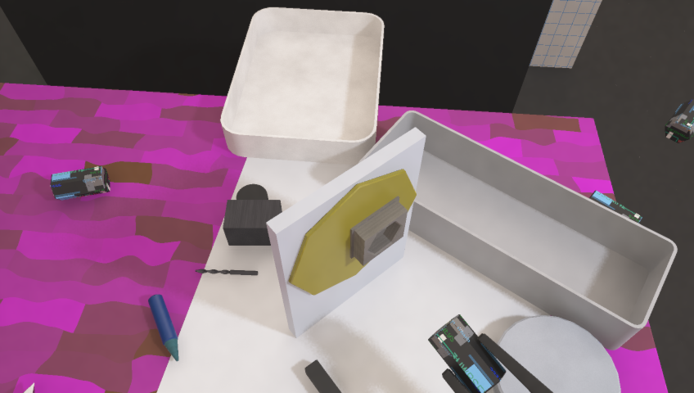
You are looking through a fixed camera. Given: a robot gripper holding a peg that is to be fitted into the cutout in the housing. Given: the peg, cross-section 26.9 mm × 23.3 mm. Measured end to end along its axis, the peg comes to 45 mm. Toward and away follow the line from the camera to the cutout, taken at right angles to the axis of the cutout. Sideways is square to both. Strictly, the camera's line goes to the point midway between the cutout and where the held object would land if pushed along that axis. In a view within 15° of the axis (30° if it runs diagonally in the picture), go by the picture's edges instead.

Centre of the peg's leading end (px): (443, 326)
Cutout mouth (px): (385, 238)
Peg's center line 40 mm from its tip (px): (484, 377)
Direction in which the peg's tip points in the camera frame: [-0.61, -0.75, 0.25]
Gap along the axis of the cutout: 67.7 mm
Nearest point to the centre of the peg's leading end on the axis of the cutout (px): (456, 309)
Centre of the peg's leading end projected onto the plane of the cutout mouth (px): (375, 256)

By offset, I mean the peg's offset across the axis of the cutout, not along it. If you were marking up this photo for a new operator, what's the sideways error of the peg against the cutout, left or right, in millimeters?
Left, 13.7 mm

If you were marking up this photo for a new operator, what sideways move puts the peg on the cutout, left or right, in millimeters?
Right, 13.7 mm

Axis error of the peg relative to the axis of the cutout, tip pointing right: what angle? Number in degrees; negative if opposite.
6

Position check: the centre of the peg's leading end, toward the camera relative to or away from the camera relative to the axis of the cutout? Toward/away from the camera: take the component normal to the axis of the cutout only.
Away

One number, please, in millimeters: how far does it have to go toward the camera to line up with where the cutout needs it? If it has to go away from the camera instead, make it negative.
+10.7 mm

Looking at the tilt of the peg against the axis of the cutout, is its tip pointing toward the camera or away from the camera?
Toward

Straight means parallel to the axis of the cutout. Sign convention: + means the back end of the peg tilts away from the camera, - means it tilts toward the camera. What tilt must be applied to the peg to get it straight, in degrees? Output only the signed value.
-12
